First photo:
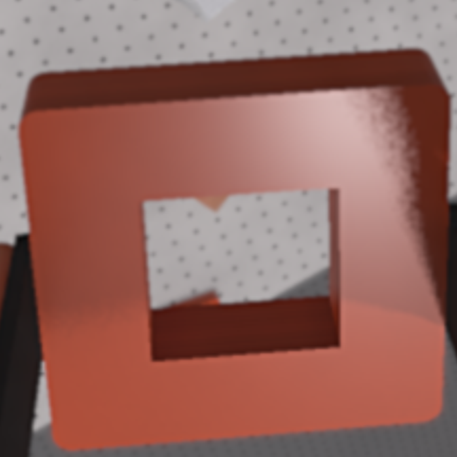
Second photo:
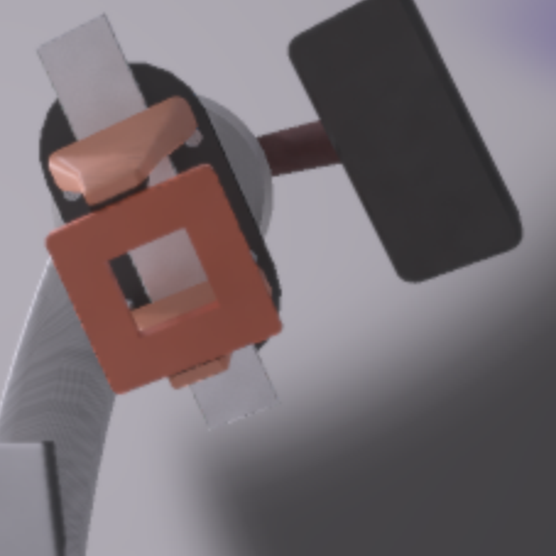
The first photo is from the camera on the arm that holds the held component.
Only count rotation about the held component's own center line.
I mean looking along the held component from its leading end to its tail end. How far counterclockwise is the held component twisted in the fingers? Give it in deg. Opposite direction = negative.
0.0
